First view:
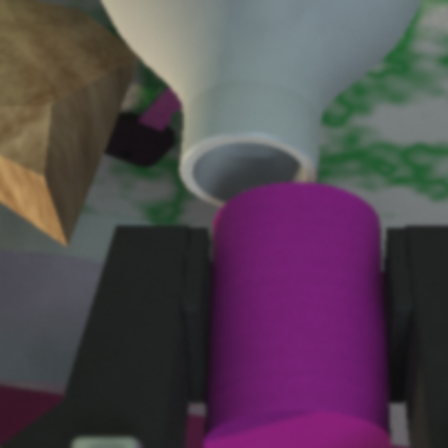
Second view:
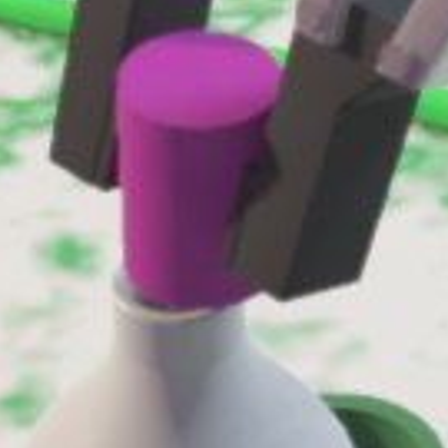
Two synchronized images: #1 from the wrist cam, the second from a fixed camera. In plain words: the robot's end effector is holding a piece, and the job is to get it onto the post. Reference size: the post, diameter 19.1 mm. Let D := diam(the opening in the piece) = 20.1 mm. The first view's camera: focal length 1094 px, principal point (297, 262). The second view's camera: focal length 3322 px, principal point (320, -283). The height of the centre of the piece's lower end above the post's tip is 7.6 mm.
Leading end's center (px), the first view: (296, 227)
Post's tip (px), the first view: (249, 175)
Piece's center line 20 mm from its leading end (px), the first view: (297, 361)
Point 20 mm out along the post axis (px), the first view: (242, 303)
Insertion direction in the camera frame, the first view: [0.02, -0.87, 0.50]
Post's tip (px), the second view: (177, 279)
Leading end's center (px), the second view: (203, 259)
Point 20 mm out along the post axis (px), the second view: (172, 165)
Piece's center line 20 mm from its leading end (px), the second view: (201, 144)
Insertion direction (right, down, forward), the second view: [0.01, 0.88, 0.47]
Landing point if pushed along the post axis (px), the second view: (204, 302)
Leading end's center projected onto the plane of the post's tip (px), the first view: (297, 181)

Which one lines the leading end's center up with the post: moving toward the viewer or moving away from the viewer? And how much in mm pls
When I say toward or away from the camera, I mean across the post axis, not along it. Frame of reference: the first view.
1 mm toward

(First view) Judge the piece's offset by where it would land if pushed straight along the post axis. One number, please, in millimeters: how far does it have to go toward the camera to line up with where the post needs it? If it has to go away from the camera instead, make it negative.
+1 mm

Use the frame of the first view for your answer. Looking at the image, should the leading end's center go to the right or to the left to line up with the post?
Left

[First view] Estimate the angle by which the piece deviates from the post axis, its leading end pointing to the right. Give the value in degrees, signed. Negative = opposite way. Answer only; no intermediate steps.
-1

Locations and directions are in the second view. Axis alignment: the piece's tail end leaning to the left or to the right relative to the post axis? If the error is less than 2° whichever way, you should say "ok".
ok
